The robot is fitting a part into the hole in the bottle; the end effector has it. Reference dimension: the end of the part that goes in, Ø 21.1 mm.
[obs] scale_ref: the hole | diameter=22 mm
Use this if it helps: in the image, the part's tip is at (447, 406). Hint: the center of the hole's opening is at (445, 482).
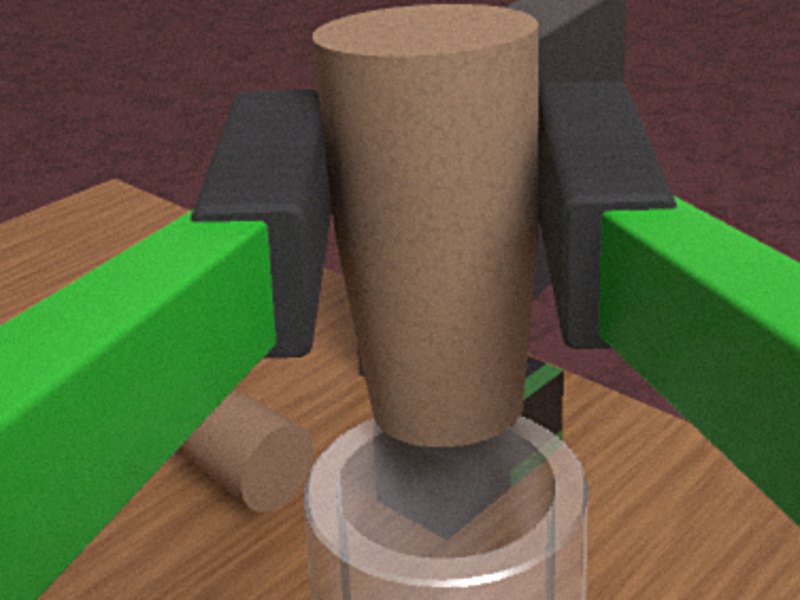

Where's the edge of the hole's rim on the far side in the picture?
(444, 418)
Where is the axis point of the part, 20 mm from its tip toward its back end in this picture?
(437, 232)
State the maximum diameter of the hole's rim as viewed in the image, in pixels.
218
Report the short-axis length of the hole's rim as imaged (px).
140
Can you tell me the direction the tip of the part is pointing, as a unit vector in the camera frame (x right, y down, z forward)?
[0.05, 0.97, 0.25]
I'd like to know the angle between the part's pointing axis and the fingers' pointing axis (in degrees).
95
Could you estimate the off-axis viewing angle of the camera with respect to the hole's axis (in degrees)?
53
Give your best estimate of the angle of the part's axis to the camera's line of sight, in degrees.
61
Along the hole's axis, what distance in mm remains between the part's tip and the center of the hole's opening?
2.3 mm
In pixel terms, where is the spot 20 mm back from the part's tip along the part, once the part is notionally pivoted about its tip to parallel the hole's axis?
(443, 238)
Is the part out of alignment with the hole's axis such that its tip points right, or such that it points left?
right
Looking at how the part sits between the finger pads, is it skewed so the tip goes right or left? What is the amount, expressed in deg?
2° right
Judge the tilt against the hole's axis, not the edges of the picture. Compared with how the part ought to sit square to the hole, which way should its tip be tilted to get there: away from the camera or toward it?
Away from the camera
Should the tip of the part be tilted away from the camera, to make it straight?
Yes
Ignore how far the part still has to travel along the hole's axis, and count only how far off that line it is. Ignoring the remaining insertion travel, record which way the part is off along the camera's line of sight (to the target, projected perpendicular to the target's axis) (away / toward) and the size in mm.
Away, 9.9 mm
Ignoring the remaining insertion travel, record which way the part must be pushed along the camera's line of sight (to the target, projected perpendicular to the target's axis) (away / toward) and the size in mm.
Toward, 9.9 mm
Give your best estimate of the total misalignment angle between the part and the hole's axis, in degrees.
5
